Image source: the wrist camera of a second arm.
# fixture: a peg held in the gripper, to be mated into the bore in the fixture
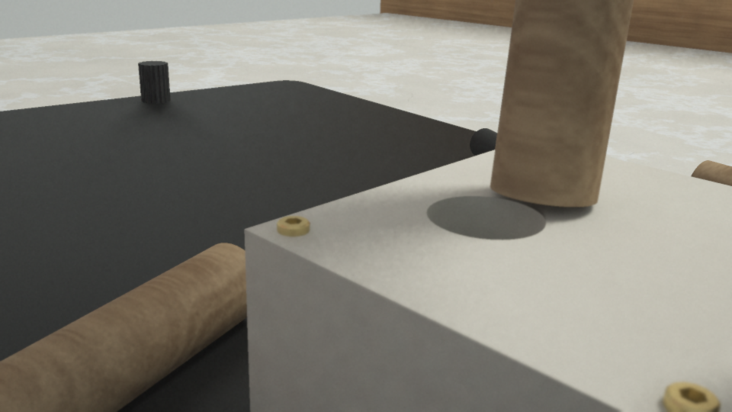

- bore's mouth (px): [485, 216]
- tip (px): [542, 193]
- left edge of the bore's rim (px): [427, 209]
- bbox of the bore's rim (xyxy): [426, 196, 545, 240]
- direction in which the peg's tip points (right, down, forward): [-0.09, 0.97, 0.24]
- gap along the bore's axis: 1.6 mm
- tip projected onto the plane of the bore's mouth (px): [541, 201]
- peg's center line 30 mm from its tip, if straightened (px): [565, 23]
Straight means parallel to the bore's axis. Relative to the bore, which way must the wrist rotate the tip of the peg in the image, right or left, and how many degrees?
Right, 1.6 degrees
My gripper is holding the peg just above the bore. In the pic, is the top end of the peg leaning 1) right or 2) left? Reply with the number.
1
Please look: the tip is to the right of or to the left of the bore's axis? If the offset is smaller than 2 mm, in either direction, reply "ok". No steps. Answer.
right
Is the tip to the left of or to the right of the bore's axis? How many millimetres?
right, 9.4 mm
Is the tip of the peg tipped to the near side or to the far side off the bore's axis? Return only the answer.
near side
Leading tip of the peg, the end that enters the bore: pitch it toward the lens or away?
Away
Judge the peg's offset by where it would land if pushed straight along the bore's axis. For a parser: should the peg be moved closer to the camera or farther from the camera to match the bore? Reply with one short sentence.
It should be moved closer to the camera.
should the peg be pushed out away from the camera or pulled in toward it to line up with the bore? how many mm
pulled in toward the camera, 11.0 mm
